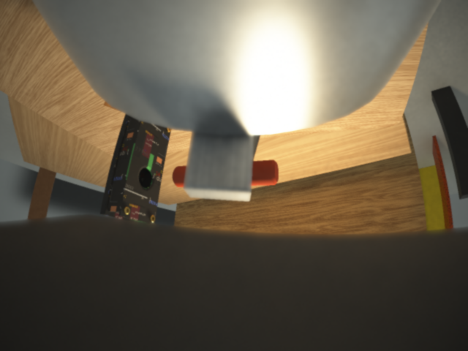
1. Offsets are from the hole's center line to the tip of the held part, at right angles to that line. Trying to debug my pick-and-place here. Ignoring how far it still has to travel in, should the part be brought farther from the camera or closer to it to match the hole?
Closer

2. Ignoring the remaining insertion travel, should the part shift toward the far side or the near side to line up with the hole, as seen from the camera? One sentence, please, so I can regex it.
It should shift toward the near side.
